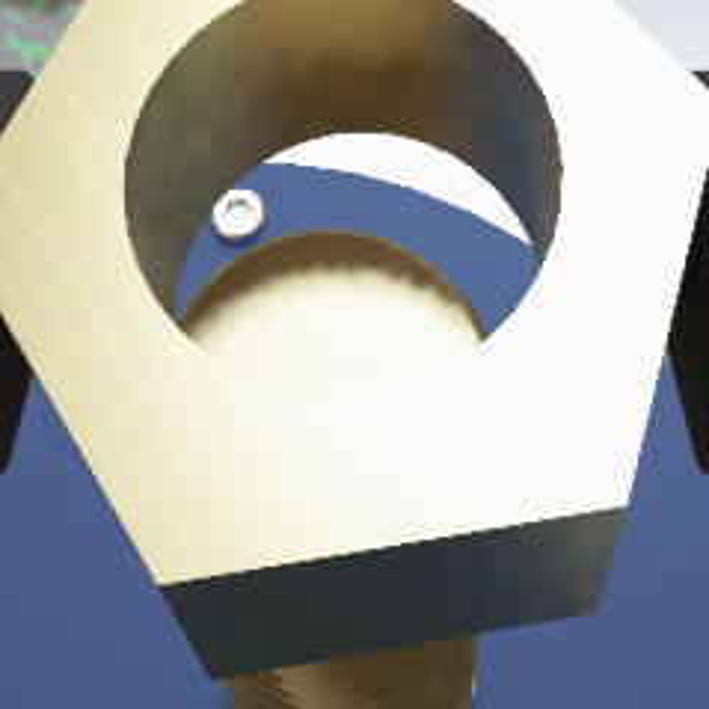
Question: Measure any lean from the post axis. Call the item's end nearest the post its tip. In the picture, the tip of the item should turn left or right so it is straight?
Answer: left
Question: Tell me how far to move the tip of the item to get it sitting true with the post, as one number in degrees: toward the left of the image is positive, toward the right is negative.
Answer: 2°
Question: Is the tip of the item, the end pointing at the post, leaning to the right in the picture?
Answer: Yes
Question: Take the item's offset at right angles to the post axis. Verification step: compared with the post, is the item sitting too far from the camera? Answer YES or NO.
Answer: YES
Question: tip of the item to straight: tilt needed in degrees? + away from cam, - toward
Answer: -2°
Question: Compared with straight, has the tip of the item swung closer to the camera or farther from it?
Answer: farther
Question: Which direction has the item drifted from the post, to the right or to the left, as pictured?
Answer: It has drifted to the right.
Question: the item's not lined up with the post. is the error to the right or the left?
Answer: to the right
